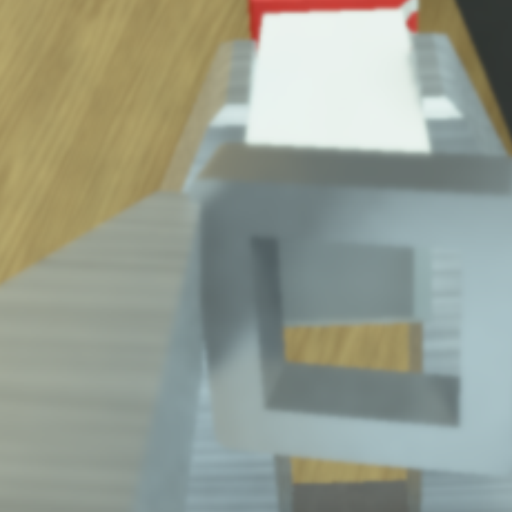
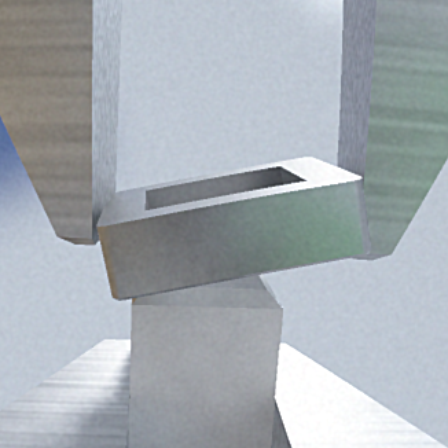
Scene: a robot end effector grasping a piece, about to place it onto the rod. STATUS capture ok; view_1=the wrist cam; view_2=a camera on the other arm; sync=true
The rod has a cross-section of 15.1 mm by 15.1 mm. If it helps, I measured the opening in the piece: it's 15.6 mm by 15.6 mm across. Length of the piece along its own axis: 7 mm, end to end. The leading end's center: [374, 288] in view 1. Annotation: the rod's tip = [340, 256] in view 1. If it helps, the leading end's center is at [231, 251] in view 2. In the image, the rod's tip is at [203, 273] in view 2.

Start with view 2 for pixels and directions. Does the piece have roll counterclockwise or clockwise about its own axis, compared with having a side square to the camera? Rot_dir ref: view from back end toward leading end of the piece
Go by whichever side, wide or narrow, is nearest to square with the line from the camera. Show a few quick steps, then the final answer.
Across its leading end, its midline runs from [117, 272] to [342, 230]
Square to the camera, that would run from [117, 270] to [344, 232]
So it's rolled about 4° counterclockwise
Final answer: counterclockwise

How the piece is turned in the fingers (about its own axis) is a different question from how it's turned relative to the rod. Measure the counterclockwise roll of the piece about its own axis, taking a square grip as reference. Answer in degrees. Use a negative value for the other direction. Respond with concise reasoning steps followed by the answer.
Across its leading end, its midline runs from [117, 272] to [342, 230]
Square in the fingers, that would run from [118, 270] to [345, 232]
So it's rolled about 6° counterclockwise
Final answer: 6

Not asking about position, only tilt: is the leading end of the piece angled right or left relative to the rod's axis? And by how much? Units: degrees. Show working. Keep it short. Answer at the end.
Leading end at [231, 251]
10 mm back along its center line: [214, 157]
If it were straight, that would be at [235, 156]
The difference has a component of 21.4 px left
At about 9.75 px/mm, that's 21.4 / 9.75 = 2.2 mm
Its back end leans asin(2.2 / 10) = 13° that way, so its leading end points right
Final answer: right, 13°

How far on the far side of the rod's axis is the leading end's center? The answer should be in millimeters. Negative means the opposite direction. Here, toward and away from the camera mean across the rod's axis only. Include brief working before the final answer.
View 2: leading end at [231, 251], rod at [203, 273]
View 1: leading end at [374, 288], rod at [340, 256]
Let g be the gap along the axis, d the offset away from view 2's camera, and s the offset to the right in view 2
s ≈ 2.8 mm
In view 2 it looks 2.5 mm out along the axis: 0.97 g + 0.23 d = 2.5
In view 1 it looks 2.6 mm out along the axis: 0.48 g - 0.87 d + 0.08 s = 2.6
Solving: g = 2.9 mm, d = -1.2 mm
Final answer: -1.2
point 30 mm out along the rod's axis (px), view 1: [347, 496]
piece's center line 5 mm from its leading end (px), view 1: [362, 320]
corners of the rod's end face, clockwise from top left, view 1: [262, 192], [413, 187], [414, 316], [271, 321]
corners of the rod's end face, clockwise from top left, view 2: [148, 259], [251, 262], [266, 289], [148, 285]
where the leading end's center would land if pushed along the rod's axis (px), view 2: [229, 277]
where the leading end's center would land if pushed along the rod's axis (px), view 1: [373, 270]
